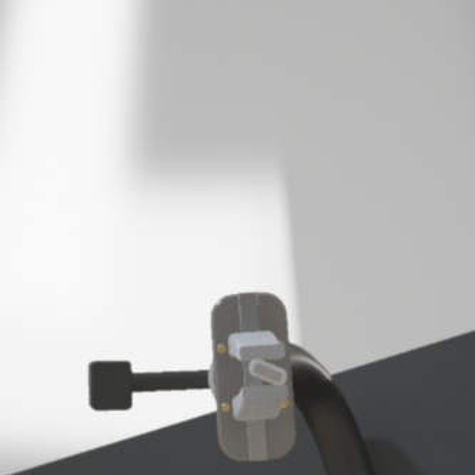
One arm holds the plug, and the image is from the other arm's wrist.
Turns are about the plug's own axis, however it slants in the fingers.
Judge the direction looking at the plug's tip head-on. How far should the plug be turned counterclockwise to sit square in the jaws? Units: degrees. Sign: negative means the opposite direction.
+26.7
